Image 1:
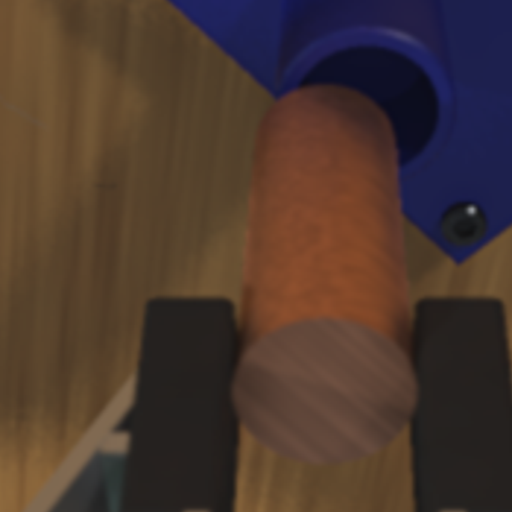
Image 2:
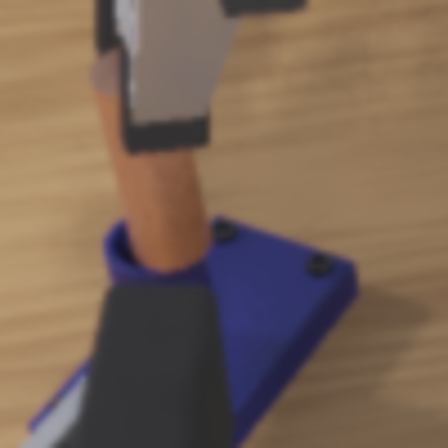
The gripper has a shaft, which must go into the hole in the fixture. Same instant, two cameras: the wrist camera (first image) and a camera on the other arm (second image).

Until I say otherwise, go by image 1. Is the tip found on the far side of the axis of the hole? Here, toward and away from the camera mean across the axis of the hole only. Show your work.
Image 1: tip at (324, 148), hole at (365, 112)
Image 2: tip at (172, 242), hole at (151, 239)
Let g be the gap along the axis, d the offset away from image 1's camera, and s the offset to the right in image 1
s ≈ -4.2 mm
In image 1 it looks 3.4 mm out along the axis: 0.47 g + 0.88 d + 0.03 s = 3.4
In image 2 it looks -1.4 mm out along the axis: 0.74 g + 0.06 d + 0.66 s = -1.4
Solving: g = 1.6 mm, d = 3.2 mm
=> yes
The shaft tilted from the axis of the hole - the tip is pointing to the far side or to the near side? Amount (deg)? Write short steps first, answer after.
If it were straight, the shaft would be seen about 30° from end-on
It's seen about 28° from end-on
Its rear end leans 30 - 28 = 2° to the near side, so its tip points to the far side
=> far side, 2°
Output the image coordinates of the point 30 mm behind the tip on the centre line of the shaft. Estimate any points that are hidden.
(324, 319)
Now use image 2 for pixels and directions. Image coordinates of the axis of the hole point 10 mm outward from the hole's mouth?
(143, 198)
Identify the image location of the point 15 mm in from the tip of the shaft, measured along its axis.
(158, 181)
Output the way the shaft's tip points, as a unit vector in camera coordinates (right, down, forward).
[0.05, 0.73, 0.68]
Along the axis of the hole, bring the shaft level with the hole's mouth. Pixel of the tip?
(174, 249)
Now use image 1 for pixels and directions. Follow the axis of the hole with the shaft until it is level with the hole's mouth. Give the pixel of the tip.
(324, 140)
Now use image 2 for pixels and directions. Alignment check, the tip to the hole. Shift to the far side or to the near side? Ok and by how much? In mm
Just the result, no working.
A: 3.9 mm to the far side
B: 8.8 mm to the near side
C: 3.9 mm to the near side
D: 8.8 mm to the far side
A
